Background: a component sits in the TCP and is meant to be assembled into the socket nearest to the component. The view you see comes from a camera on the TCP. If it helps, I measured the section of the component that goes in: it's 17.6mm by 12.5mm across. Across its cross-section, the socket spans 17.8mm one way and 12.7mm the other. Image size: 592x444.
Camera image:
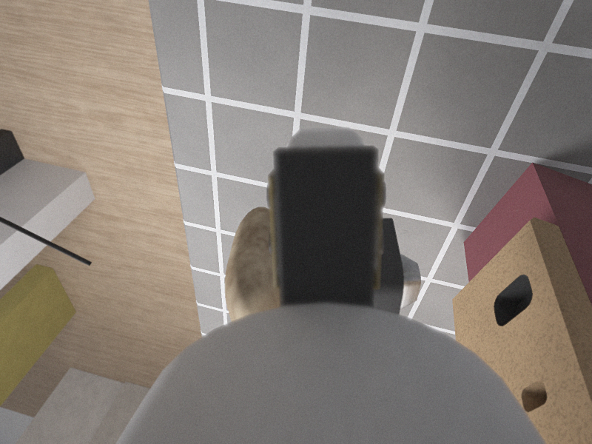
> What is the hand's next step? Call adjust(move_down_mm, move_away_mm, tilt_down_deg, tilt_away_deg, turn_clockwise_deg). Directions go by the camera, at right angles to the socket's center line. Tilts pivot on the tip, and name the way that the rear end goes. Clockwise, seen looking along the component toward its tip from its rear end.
adjust(-5.0, 0.6, -20, -5, 1)

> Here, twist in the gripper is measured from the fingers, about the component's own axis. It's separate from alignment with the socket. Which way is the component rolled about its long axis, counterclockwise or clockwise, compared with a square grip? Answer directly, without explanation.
Clockwise
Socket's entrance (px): (511, 300)
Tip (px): (416, 282)
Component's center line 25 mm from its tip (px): (337, 281)
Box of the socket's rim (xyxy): [493, 274, 532, 326]
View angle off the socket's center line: 59°
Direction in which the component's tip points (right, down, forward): [1.00, -0.01, -0.08]
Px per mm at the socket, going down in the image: 3.1
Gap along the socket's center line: 31.1 mm
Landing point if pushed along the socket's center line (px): (507, 315)
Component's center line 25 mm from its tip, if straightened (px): (342, 254)
